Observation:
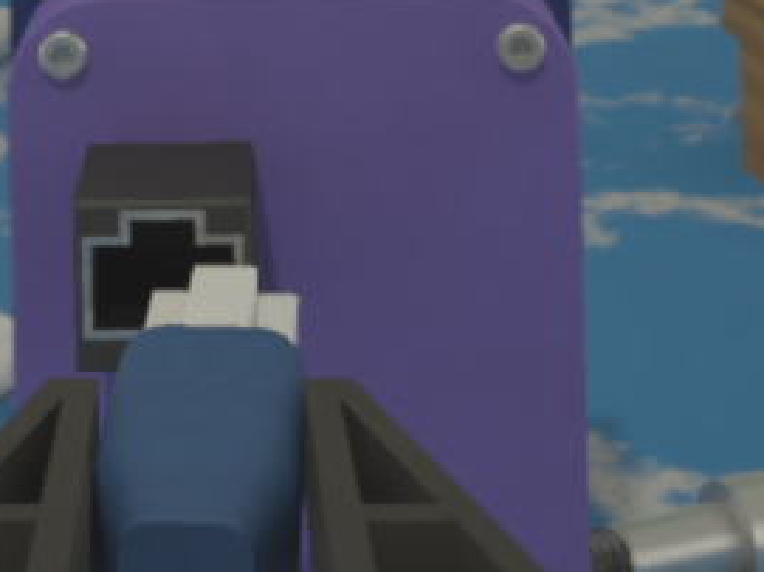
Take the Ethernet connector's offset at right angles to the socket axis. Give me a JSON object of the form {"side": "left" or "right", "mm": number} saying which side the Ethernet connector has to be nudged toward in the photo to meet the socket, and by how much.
{"side": "left", "mm": 5}
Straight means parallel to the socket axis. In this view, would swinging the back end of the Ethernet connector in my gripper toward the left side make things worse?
Yes
